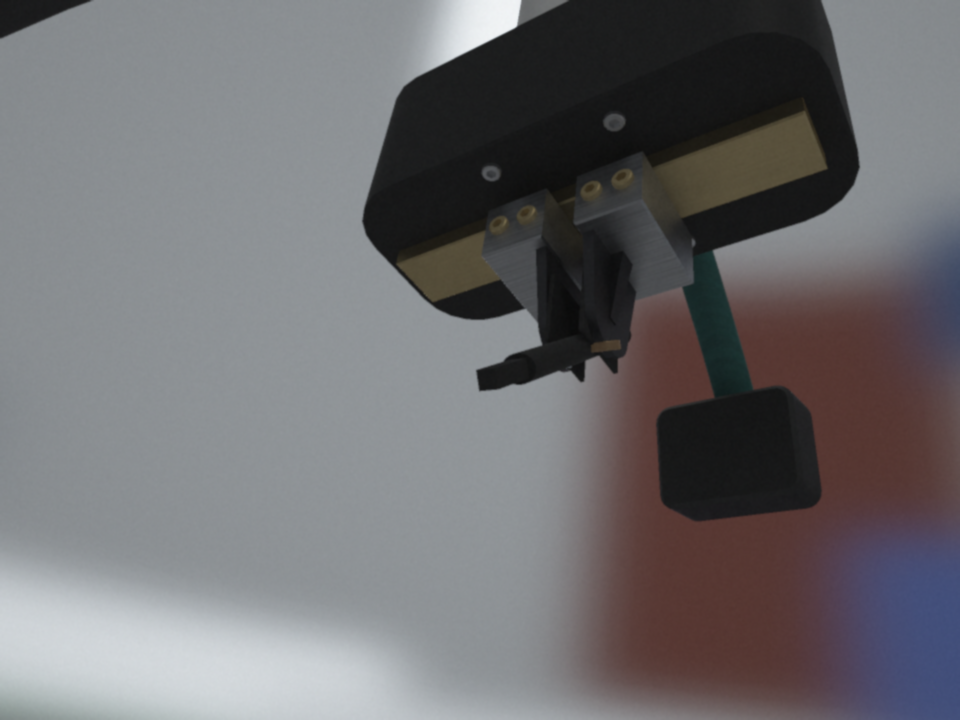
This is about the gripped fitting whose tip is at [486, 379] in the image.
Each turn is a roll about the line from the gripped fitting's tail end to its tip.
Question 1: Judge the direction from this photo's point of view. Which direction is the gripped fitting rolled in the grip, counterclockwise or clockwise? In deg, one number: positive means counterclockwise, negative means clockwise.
-9
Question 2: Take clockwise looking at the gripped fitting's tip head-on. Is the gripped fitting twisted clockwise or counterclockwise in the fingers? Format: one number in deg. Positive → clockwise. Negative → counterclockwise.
9
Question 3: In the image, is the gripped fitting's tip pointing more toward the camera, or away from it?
toward
